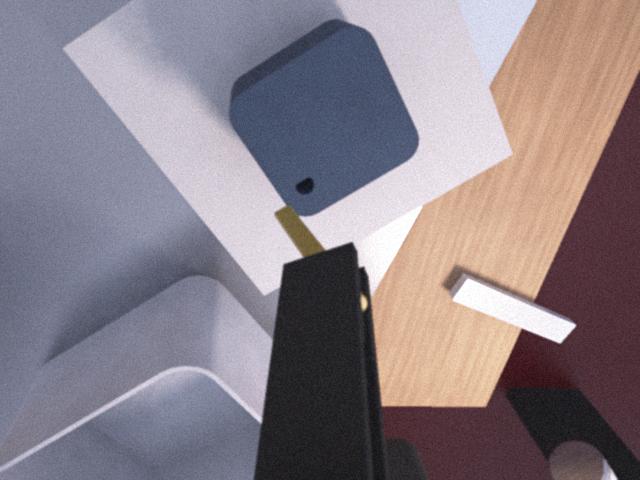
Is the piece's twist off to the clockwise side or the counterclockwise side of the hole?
clockwise
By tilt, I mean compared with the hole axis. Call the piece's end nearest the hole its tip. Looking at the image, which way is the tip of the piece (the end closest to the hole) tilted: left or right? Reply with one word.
left
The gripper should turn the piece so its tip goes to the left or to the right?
So the tip goes to the right.
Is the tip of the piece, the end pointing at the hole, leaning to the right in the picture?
No
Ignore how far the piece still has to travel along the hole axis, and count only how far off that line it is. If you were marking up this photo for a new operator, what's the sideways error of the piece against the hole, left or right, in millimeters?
Left, 11.4 mm
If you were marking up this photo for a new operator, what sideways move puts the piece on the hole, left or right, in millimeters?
Right, 11.4 mm
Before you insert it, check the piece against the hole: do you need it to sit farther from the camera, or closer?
Closer
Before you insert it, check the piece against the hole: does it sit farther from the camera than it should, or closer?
Farther
